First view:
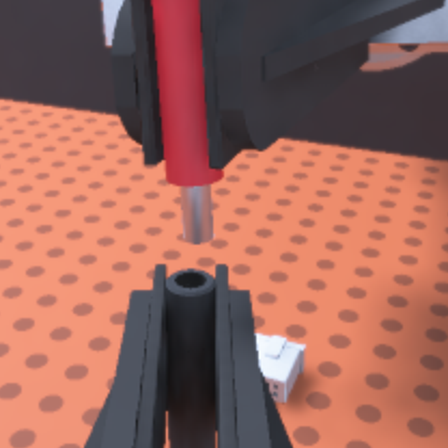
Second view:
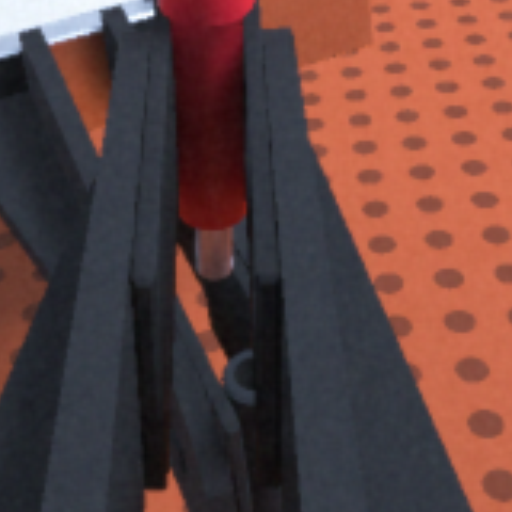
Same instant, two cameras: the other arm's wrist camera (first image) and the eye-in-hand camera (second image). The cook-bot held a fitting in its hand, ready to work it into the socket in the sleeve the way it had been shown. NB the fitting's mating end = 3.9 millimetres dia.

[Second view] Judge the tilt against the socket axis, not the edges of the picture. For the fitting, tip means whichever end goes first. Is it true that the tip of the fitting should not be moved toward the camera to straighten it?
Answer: No
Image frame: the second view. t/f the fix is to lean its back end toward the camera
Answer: false
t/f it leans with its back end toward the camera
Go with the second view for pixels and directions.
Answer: true
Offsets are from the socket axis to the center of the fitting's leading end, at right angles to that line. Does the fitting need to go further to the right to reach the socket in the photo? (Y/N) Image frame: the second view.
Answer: Y
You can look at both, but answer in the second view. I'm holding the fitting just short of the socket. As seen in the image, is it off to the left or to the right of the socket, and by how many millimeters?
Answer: To the left, 3 mm
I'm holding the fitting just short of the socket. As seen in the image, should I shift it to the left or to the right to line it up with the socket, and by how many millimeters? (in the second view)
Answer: To the right, 3 mm
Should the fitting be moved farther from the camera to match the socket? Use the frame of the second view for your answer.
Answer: No
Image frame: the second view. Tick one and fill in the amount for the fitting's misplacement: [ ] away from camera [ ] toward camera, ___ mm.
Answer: Away from camera, 5 mm
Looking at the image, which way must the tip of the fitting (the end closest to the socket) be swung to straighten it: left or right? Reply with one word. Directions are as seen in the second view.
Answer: right
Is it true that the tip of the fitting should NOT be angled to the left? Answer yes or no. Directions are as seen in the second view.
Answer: yes
